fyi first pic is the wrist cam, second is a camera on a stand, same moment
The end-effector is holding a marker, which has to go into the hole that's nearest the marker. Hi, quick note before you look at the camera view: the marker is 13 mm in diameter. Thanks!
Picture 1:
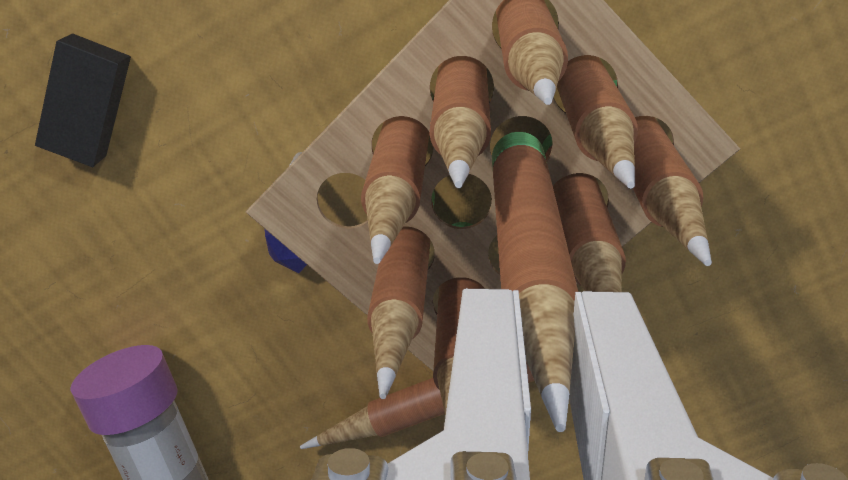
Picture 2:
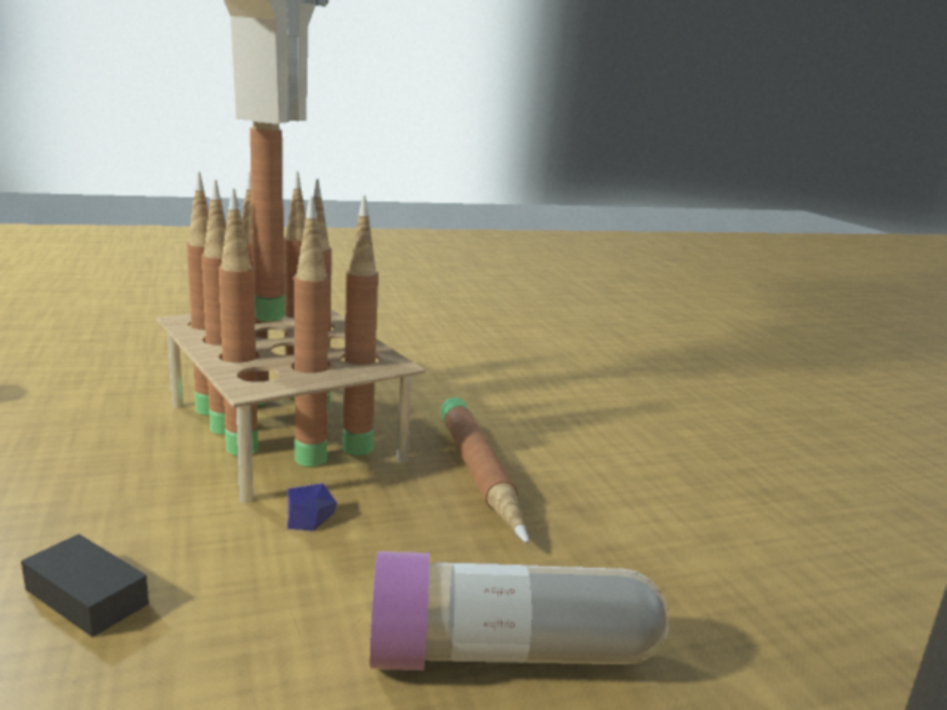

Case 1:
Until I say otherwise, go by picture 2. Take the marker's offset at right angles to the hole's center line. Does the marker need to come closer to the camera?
No.

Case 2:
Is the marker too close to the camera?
Yes.

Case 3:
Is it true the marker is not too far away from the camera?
Yes
